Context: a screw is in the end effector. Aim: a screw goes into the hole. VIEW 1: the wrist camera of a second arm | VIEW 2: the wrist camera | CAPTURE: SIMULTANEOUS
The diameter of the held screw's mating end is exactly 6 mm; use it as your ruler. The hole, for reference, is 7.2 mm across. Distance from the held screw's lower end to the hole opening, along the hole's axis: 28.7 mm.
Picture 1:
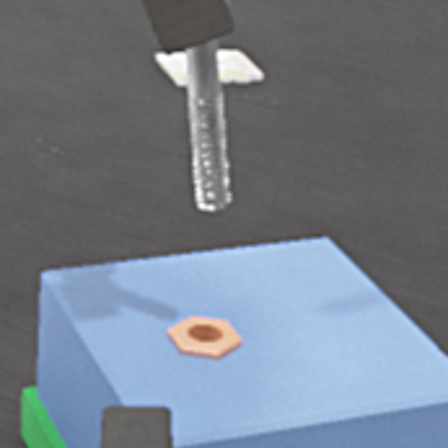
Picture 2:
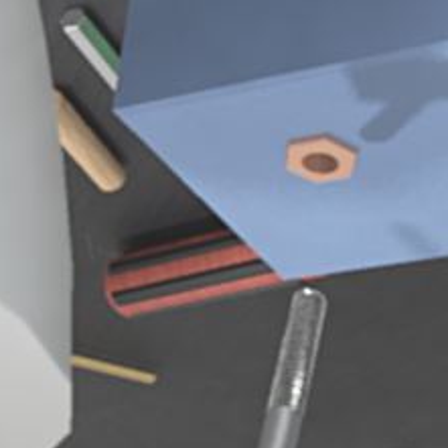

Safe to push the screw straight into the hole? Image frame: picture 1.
Not yet. Tilt the screw's rear end 8 deg right and 7 deg away from the camera, pivoting on its tip. Move the screw 0.8 mm right. Then guide it straight in.
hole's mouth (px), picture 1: (205, 333)
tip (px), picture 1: (213, 202)
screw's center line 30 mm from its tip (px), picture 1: (202, 59)
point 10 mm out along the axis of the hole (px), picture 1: (209, 289)
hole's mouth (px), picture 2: (320, 163)
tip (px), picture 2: (310, 298)
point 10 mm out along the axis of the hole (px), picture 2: (317, 209)
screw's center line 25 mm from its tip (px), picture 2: (282, 422)
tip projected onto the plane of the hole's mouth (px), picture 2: (319, 160)
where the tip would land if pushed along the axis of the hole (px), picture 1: (200, 333)
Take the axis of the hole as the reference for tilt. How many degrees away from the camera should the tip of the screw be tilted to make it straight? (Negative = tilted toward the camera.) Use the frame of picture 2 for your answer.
-8°
